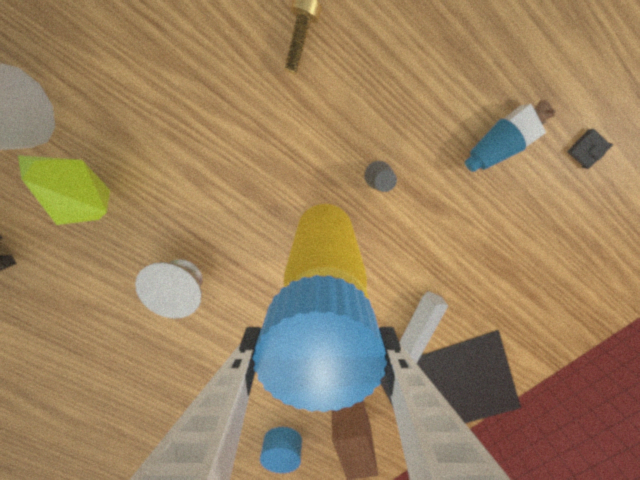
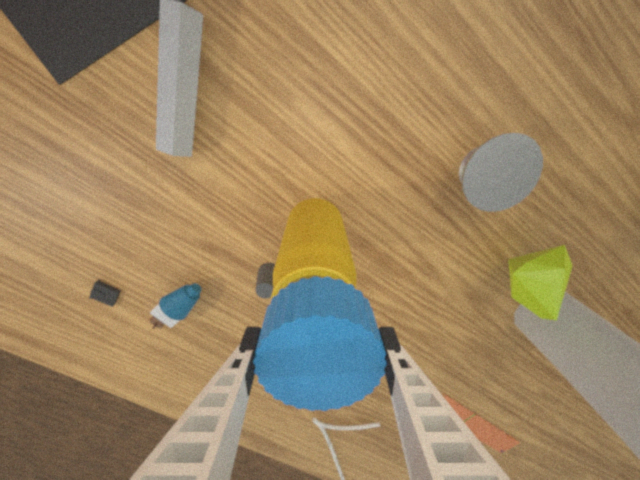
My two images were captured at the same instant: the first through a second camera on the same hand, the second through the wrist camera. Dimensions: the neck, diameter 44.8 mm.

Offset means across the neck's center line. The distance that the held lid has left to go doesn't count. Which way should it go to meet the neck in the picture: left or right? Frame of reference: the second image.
Left
